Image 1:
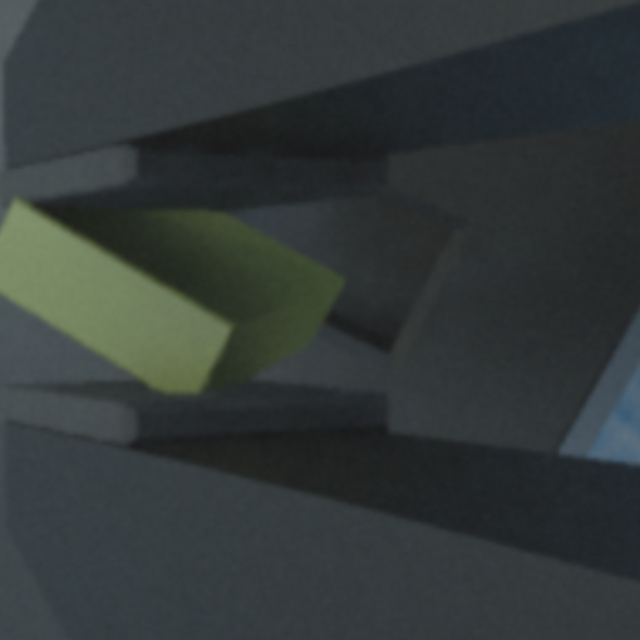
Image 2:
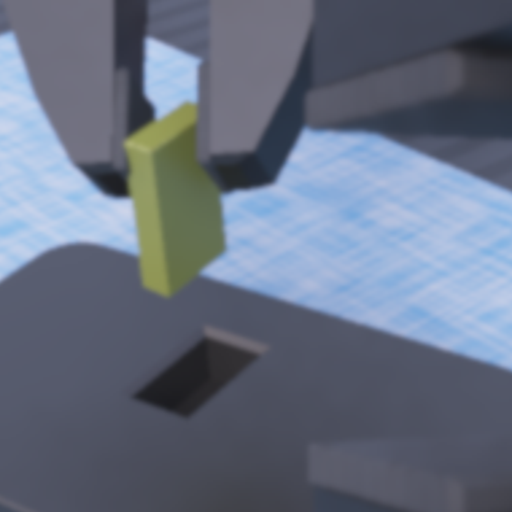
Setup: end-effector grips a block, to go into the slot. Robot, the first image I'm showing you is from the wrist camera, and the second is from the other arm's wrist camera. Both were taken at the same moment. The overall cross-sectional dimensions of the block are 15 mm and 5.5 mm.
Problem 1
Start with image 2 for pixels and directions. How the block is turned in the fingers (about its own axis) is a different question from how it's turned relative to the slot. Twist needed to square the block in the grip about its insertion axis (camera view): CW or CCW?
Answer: CCW
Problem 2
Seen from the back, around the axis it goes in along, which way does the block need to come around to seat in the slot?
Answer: Counterclockwise
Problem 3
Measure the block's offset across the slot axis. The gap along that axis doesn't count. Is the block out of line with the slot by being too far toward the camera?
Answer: Yes
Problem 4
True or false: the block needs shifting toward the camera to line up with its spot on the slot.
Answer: False
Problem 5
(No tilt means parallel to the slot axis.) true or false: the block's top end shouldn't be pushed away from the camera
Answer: false
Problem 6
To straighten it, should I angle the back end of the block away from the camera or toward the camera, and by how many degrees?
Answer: Away from the camera, 5 degrees
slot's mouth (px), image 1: [304, 241]
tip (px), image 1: [239, 262]
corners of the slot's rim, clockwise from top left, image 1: [224, 128], [453, 230], [387, 357], [168, 250]
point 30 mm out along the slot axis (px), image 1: [239, 260]
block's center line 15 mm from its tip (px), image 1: [173, 281]
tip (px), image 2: [186, 269]
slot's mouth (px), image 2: [196, 369]
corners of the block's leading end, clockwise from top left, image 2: [143, 287], [201, 241], [227, 252], [169, 298]
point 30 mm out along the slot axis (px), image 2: [179, 217]
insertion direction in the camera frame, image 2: [0.07, 0.85, 0.53]
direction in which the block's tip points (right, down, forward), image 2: [0.06, 0.79, 0.60]
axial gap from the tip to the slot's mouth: 0.0212 m
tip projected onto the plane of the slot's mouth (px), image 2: [197, 375]
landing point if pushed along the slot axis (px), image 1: [285, 248]
